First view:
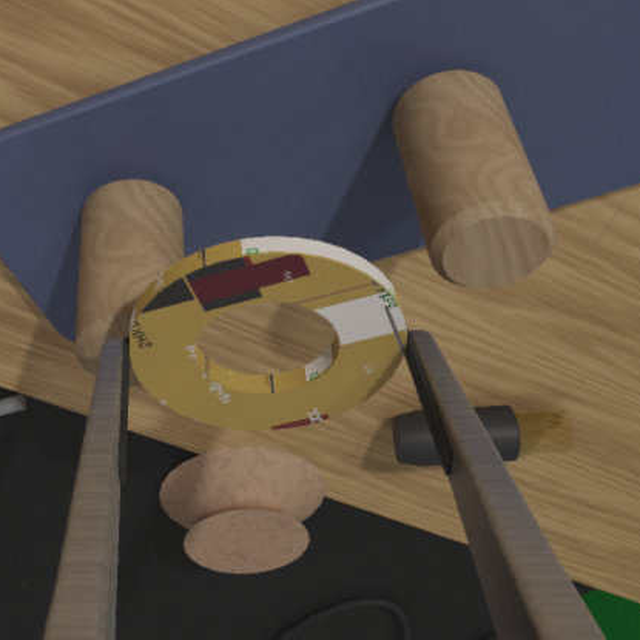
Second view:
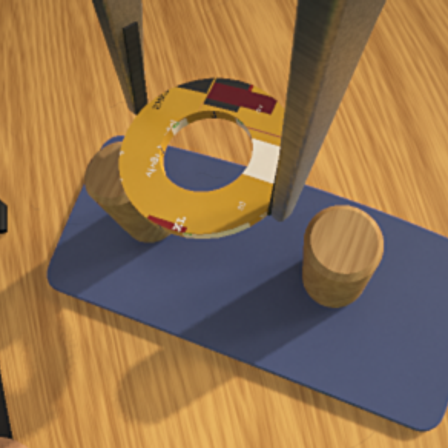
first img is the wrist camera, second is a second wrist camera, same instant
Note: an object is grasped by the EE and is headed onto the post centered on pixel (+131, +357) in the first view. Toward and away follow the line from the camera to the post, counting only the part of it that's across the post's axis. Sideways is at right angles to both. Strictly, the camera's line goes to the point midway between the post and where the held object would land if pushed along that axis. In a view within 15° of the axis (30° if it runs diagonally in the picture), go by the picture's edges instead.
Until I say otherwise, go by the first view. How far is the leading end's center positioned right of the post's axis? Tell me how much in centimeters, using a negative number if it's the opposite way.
2.59

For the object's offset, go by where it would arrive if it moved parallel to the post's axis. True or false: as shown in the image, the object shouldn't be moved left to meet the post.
False
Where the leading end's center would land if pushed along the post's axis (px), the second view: (214, 171)
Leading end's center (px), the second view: (208, 156)
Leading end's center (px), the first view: (265, 331)

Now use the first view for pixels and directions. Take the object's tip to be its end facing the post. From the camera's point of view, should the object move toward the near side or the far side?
Toward the far side.

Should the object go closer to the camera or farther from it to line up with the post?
Farther
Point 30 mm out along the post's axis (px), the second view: (76, 123)

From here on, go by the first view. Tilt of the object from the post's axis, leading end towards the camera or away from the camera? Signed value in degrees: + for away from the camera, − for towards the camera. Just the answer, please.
0
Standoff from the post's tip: 0.97 cm
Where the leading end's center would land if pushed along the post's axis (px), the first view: (260, 291)
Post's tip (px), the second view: (115, 170)
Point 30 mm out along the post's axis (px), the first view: (131, 488)
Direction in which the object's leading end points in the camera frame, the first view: [0.00, -0.67, 0.74]

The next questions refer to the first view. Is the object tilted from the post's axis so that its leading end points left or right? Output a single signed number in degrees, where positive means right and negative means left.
1

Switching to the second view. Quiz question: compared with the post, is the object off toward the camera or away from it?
Toward it

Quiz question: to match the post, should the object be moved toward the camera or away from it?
Away from it
